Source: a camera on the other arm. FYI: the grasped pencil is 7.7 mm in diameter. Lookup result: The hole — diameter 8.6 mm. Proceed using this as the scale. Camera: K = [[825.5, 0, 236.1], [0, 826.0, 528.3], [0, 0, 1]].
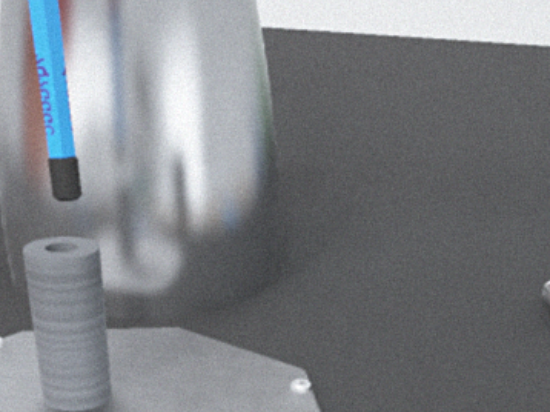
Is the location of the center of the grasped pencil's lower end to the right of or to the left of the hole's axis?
Right
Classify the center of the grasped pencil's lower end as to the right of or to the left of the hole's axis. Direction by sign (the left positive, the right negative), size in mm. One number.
-2.9
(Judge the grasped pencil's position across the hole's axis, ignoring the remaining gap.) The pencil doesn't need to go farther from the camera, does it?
No, it doesn't.
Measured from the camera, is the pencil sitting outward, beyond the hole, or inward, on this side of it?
Outward
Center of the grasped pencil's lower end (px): x=67, y=198
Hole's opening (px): x=61, y=247
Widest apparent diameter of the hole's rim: 34 px
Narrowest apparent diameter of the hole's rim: 10 px
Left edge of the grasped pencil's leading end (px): x=57, y=199
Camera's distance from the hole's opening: 22.9 cm
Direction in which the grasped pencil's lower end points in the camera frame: [0.01, 0.82, 0.58]
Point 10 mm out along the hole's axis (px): x=57, y=207
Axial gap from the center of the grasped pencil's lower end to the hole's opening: 8.6 mm
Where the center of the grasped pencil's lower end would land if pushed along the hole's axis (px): x=71, y=232
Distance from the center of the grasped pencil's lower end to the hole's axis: 14.4 mm
